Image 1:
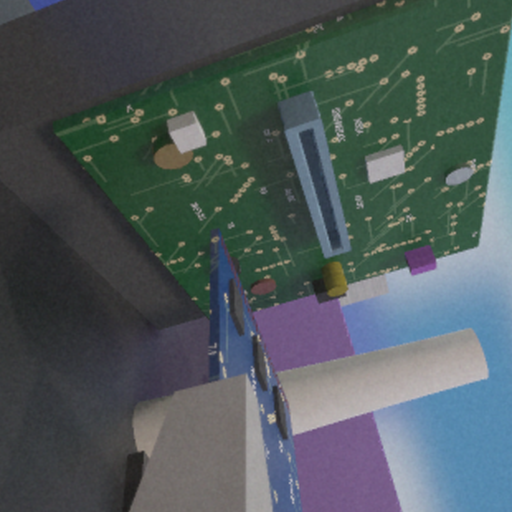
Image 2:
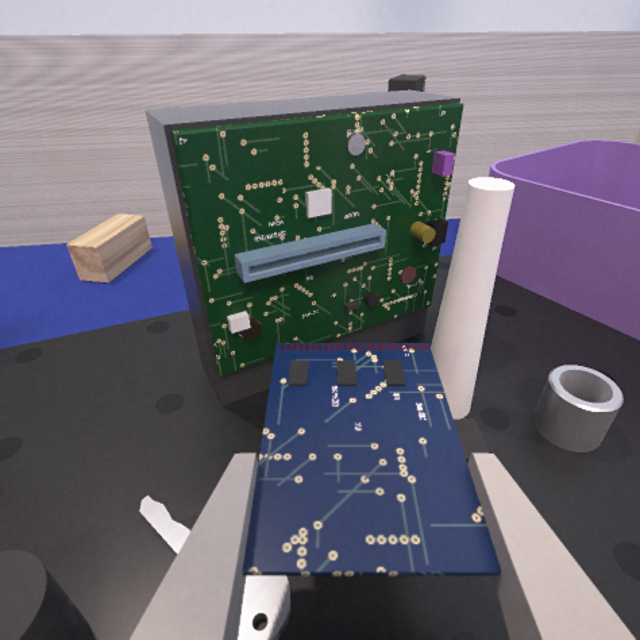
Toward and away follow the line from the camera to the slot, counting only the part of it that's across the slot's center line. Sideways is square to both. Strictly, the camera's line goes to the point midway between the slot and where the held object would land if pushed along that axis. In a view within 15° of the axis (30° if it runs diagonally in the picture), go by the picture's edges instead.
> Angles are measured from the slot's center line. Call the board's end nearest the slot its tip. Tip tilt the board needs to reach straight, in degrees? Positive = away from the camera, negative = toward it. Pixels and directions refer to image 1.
-28°

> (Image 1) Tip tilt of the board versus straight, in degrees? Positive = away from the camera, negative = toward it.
+28°

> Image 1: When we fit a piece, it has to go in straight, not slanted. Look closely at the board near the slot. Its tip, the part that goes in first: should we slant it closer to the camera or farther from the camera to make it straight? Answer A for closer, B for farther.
A

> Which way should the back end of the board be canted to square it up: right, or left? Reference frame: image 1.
It should be canted right.

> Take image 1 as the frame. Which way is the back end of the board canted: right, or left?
It's canted left.

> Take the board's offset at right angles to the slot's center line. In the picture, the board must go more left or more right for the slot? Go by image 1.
More right

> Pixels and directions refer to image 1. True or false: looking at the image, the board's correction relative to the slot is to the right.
True

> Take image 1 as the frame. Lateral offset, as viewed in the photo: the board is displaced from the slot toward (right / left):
Left
